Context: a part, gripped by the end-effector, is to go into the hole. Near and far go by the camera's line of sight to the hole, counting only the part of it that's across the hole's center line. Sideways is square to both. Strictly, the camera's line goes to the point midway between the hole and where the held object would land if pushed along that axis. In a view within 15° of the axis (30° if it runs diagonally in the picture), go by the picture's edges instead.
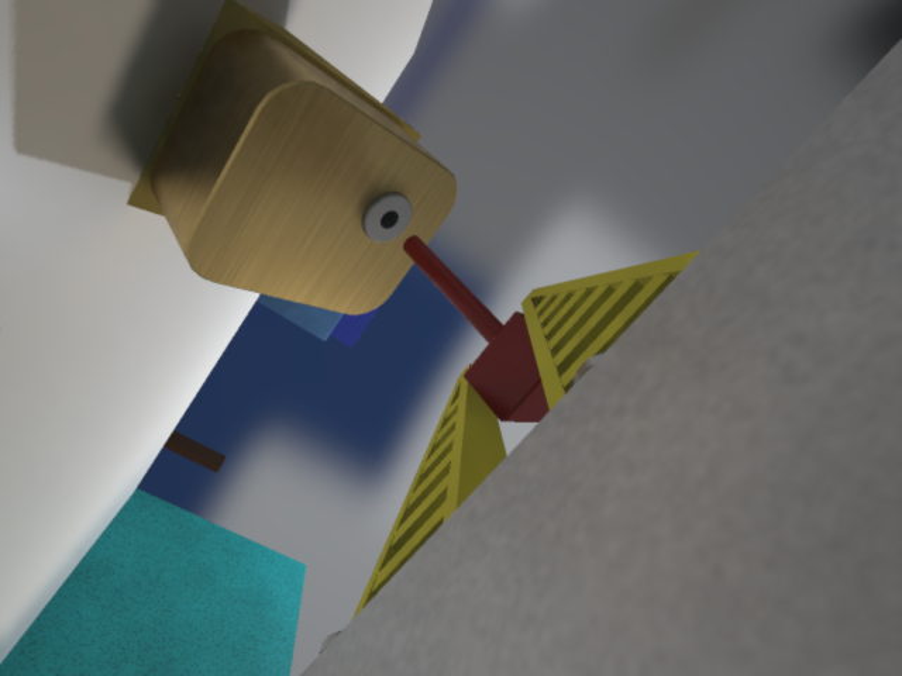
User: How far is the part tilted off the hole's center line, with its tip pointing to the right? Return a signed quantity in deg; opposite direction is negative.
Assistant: 0
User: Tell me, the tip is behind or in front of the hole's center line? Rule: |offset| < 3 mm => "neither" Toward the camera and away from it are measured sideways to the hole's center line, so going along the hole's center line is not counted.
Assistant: neither
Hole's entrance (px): (389, 219)
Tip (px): (411, 244)
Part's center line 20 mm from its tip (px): (459, 295)
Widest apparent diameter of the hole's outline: 21 px
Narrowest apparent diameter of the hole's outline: 15 px
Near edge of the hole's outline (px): (384, 214)
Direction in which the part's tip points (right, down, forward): [-0.56, -0.65, 0.52]
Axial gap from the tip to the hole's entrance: 10.6 mm
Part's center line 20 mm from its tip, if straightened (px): (459, 295)
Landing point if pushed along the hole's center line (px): (389, 220)
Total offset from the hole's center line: 0.1 mm
